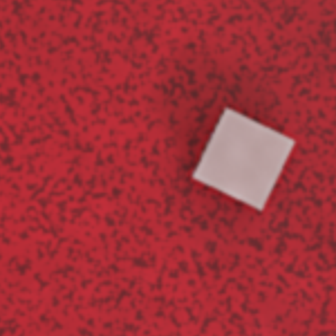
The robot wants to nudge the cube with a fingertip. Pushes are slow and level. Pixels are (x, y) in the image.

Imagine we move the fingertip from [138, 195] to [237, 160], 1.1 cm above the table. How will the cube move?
It slides along with almost no turn.
